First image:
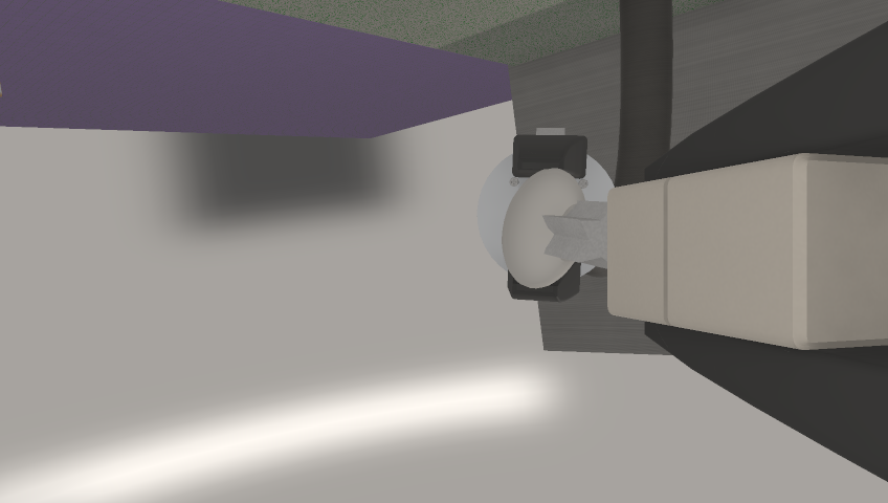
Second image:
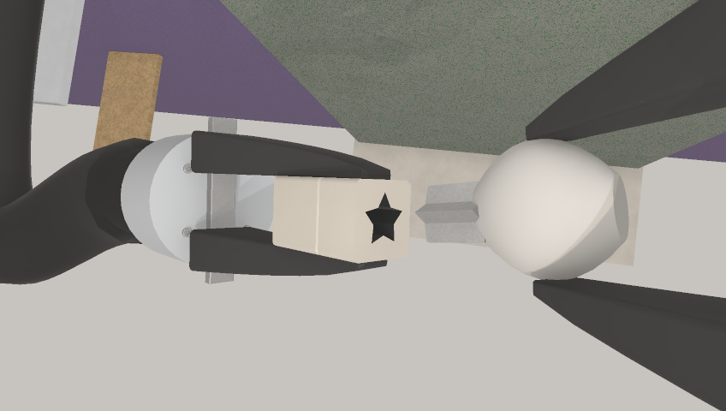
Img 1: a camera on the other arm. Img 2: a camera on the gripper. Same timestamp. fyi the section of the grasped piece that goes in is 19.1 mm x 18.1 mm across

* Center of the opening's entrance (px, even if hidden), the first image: (660, 251)
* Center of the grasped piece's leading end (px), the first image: (606, 238)
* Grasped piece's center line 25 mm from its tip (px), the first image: (562, 231)
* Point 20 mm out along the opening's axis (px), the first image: (614, 251)
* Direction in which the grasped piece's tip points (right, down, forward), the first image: [0.29, 0.11, -0.95]
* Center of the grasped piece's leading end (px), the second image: (432, 214)
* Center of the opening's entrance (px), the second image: (384, 220)
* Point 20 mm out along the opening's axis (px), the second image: (426, 225)
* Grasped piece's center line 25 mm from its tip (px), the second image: (498, 212)
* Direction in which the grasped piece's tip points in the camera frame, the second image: [-0.69, 0.04, 0.72]
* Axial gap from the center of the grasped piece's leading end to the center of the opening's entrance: 21 mm
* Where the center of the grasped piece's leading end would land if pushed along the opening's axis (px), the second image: (387, 210)
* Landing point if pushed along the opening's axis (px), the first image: (654, 236)
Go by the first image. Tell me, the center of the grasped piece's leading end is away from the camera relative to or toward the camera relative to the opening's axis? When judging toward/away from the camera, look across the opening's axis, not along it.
Toward
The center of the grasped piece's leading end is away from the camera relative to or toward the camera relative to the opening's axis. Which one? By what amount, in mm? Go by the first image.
Toward, 2 mm
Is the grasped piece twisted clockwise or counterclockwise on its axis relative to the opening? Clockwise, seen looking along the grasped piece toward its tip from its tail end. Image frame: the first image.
Counterclockwise
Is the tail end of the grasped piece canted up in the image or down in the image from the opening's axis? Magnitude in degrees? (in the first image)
Up, 6°
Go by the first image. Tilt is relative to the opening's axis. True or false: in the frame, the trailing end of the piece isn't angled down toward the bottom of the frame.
True
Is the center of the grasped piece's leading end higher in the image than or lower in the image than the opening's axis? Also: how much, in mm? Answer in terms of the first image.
Higher, 4 mm
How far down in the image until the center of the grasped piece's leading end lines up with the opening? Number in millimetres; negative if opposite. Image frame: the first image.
4
